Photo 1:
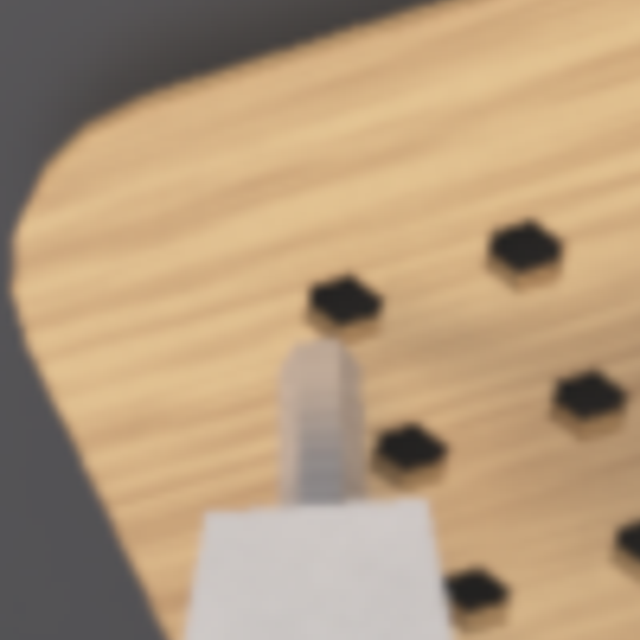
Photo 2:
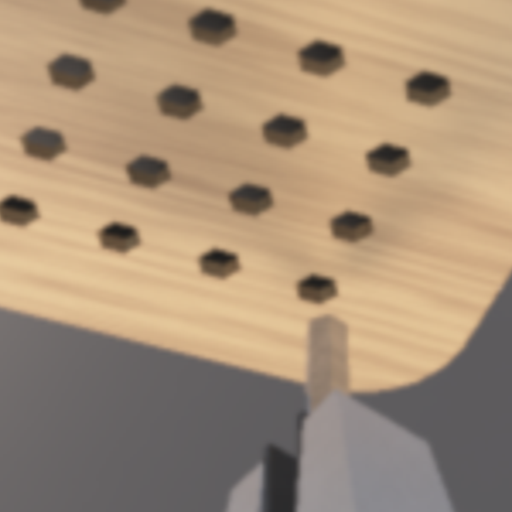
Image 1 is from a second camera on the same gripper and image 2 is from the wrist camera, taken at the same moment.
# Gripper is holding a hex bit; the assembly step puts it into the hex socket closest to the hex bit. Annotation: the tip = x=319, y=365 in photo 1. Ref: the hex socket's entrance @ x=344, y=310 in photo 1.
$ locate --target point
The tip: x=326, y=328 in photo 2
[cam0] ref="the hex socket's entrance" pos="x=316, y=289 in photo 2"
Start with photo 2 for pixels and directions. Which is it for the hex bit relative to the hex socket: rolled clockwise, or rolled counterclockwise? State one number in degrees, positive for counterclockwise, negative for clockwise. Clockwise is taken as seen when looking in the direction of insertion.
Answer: -18
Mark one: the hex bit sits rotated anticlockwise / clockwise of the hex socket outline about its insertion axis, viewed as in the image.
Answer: clockwise
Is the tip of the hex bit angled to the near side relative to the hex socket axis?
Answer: no
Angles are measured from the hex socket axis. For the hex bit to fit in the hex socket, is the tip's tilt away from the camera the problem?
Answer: Yes
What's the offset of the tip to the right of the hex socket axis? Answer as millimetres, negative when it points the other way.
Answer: +0.9
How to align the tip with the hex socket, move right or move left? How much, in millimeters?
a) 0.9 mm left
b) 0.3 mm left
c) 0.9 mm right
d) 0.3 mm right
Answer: a
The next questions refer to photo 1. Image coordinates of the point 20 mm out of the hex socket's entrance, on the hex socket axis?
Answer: x=312, y=557
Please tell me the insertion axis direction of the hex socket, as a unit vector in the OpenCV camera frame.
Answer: [0.09, -0.33, 0.94]
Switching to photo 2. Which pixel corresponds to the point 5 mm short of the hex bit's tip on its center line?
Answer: x=327, y=366
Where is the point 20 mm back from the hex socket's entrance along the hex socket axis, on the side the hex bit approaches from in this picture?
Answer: x=314, y=474
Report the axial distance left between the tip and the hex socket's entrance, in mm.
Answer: 4.3 mm
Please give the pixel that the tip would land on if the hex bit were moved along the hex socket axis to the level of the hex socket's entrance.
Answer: x=326, y=291
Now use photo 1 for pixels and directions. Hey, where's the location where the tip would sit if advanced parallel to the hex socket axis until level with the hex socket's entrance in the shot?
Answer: x=326, y=316
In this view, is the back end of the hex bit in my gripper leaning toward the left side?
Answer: No
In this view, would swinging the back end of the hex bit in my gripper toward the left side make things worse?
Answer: No
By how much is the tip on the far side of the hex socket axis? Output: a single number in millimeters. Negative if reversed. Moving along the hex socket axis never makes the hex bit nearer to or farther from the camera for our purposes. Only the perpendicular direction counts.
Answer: +0.5
